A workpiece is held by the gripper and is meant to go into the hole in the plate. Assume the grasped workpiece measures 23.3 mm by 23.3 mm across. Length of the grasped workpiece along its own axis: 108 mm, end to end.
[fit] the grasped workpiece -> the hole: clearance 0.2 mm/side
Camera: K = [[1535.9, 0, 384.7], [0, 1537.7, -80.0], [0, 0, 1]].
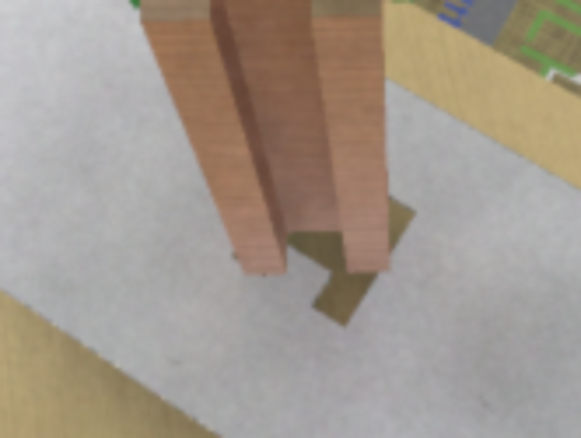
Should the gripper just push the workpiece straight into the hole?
No. Twist the workpiece 33 degrees clockwise, as seen from its upper end. Then guide it straight in.
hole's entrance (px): (324, 233)
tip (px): (316, 201)
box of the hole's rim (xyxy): [233, 151, 414, 320]
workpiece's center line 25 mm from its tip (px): (308, 156)
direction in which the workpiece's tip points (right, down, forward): [0.01, 0.43, 0.90]
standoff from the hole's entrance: 19.8 mm
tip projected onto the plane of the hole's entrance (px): (323, 233)
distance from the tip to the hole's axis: 0.1 mm
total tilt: 1 degree
